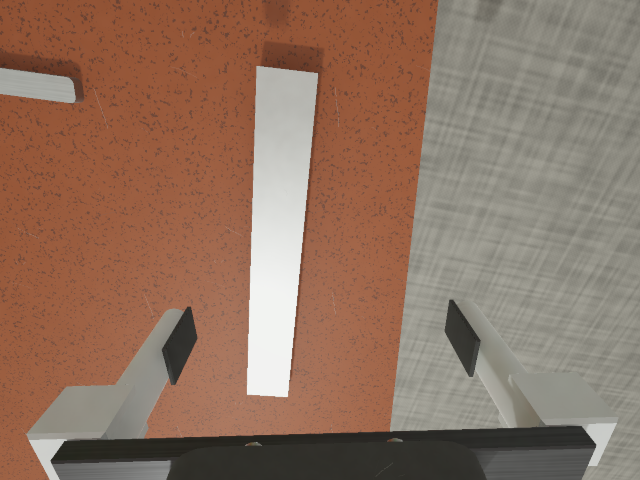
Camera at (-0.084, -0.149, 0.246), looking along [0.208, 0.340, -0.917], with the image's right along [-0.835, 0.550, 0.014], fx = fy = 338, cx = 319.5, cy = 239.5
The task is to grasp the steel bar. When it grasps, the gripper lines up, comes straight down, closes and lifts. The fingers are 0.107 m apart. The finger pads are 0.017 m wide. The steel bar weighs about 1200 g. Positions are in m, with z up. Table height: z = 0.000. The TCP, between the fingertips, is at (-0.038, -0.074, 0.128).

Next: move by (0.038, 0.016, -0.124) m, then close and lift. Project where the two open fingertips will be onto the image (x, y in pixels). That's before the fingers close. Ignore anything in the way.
(222, 261) and (356, 258)

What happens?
It's held firmly, and lifts cleanly.
